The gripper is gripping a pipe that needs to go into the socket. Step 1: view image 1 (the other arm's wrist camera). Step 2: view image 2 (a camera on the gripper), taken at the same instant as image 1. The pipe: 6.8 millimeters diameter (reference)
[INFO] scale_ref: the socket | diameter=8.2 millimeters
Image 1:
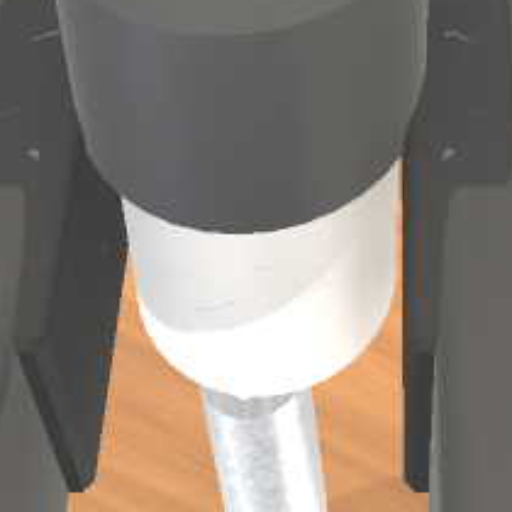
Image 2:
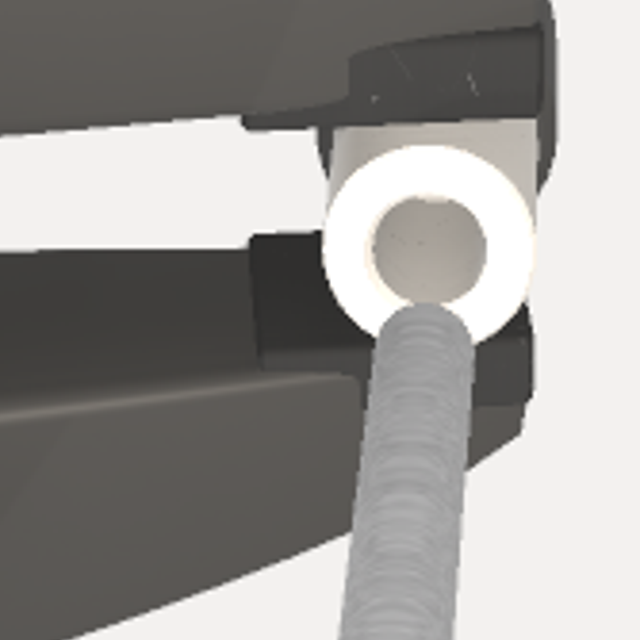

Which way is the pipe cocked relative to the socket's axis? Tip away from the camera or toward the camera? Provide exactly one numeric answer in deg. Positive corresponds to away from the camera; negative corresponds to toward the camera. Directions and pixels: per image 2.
+3
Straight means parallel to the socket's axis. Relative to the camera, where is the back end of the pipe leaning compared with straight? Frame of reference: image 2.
Toward the camera
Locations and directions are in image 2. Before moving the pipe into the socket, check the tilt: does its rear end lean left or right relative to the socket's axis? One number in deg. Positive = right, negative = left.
-1
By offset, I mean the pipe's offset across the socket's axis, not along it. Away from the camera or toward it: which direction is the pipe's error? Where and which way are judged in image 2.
Away from the camera.
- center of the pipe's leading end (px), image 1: (252, 364)
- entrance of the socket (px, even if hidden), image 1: (267, 272)
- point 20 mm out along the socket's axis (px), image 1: (281, 451)
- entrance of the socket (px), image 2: (429, 255)
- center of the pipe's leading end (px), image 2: (424, 351)
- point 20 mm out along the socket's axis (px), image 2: (420, 420)
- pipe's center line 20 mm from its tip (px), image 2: (408, 515)
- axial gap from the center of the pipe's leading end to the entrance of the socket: 10 mm
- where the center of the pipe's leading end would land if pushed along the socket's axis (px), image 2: (428, 275)
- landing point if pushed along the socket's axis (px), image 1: (243, 273)
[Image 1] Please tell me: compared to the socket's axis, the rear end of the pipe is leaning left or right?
right
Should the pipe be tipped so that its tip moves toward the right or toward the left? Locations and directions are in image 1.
Its tip should move toward the right.
